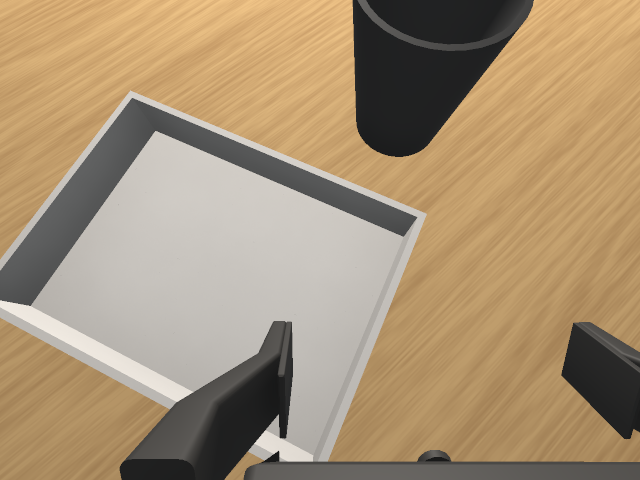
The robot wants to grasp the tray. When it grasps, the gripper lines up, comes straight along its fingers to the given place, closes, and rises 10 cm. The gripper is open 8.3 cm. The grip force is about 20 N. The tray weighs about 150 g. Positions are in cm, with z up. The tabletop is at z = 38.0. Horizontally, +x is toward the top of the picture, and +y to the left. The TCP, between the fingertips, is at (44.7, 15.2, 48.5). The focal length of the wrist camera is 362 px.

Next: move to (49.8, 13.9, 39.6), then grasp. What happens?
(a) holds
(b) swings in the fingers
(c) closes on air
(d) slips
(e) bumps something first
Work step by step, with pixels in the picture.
Open fingertips: (327, 261) and (470, 261)
Their height above the table: 1.6 cm
Way in: clear.
The fingers overlap it by 3.0 cm from their tips.
Width at the pads: 1.7 cm
Once gripped, the pads press on it head-on.
Weight: about 150 g
Center of mass: (220, 267)
The pads can hold that.
Answer: a

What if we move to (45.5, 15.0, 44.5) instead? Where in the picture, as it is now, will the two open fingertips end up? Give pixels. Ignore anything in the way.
(305, 329) and (503, 330)

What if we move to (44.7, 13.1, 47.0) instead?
(357, 349) and (598, 350)

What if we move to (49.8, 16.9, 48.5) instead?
(248, 195) and (487, 196)

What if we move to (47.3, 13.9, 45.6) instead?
(331, 281) and (536, 282)

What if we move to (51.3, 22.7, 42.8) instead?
(156, 215) and (319, 216)
